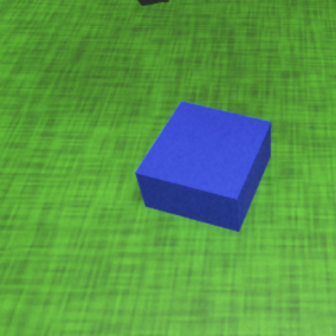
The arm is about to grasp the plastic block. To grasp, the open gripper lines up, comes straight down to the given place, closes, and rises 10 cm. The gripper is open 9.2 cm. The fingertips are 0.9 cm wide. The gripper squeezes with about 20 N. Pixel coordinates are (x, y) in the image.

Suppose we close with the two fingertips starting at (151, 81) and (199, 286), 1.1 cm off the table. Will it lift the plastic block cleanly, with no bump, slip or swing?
No.
